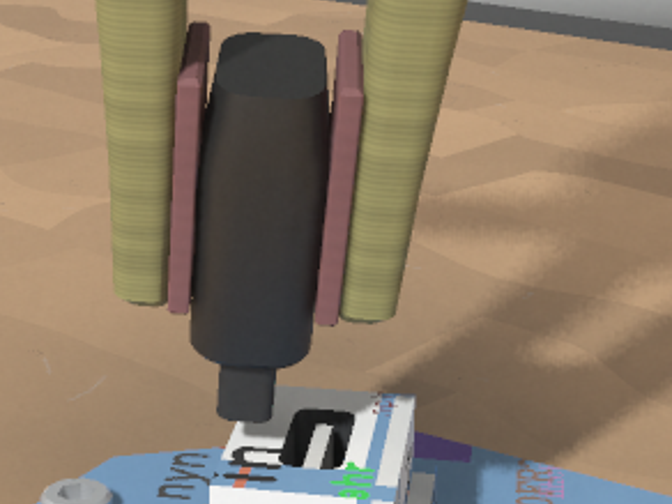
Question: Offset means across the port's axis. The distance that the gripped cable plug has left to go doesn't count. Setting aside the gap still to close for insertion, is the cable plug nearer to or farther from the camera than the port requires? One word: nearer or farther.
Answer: farther
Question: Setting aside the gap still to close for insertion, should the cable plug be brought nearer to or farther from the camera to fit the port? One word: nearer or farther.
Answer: nearer
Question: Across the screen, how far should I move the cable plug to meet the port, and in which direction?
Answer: 6 mm to the right
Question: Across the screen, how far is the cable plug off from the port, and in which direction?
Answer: 6 mm to the left
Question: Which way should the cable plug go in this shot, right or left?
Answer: It should go right.
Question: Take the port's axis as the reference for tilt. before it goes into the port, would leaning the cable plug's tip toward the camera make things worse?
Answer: no
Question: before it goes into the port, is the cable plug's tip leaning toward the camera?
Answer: no
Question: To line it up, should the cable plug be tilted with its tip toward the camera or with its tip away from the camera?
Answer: Tilt it 13° with its tip toward the camera.
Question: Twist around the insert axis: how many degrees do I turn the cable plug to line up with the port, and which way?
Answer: 8°, clockwise
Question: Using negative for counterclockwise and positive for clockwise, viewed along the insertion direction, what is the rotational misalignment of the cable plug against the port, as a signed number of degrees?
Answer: -8°
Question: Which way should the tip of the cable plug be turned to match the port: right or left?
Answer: Right
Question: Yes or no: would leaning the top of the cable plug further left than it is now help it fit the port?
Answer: yes
